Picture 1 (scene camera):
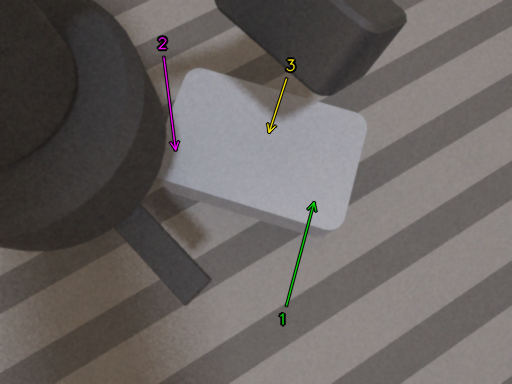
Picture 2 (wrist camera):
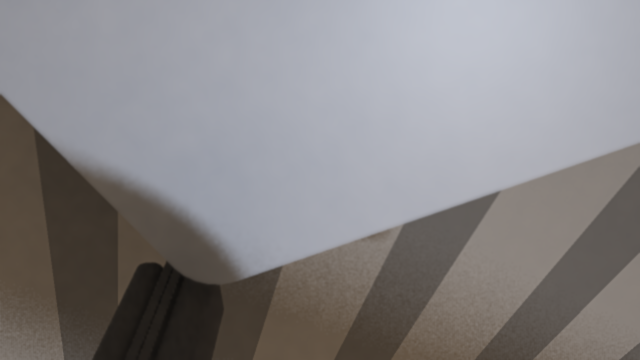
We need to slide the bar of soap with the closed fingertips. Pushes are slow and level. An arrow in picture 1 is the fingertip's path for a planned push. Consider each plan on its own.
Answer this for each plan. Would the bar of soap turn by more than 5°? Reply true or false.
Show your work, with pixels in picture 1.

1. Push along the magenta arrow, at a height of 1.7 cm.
Center of mass: [260, 154]
Path: [163, 57] to [175, 149]
Looking along the push, its line passes 4.0 cm right of the center of mass.
Pushing on the right turns it counterclockwise.
Answer: true

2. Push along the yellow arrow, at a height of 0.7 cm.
Center of mass: [260, 154]
Path: [286, 78] to [269, 132]
The line of the push goes through the center of mass.
That leaves almost no lever to turn it.
Answer: false
